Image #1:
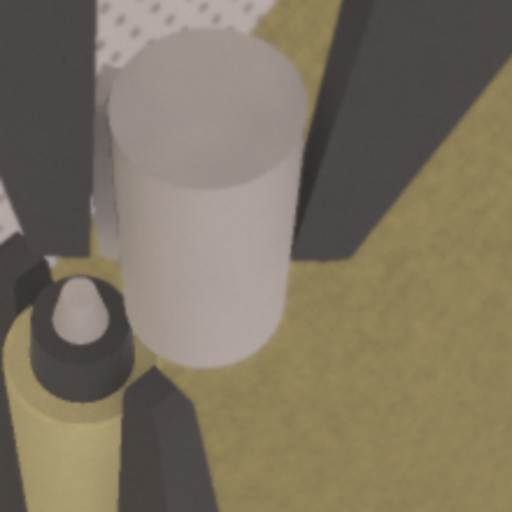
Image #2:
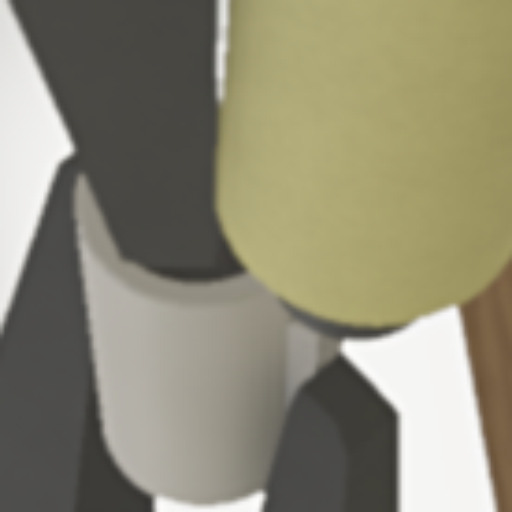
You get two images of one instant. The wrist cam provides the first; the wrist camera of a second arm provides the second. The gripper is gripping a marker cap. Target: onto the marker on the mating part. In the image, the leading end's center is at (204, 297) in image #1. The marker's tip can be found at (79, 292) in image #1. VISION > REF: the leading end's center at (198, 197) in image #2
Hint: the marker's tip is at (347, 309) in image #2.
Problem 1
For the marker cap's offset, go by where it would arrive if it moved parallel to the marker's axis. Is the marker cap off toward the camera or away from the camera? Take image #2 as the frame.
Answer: away from the camera
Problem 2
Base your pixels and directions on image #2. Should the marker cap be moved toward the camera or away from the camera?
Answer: toward the camera
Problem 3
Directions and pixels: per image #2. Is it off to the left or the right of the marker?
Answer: left
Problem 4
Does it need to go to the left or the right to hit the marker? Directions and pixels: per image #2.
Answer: right
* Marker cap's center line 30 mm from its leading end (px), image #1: (206, 147)
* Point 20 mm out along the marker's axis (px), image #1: (74, 203)
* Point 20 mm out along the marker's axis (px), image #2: (325, 424)
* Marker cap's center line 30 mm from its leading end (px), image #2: (205, 379)
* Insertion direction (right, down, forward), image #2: [0.03, -0.42, -0.91]
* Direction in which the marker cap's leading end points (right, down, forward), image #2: [-0.02, -0.44, -0.90]
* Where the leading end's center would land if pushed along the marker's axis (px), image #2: (199, 188)
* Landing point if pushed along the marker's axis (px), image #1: (203, 303)
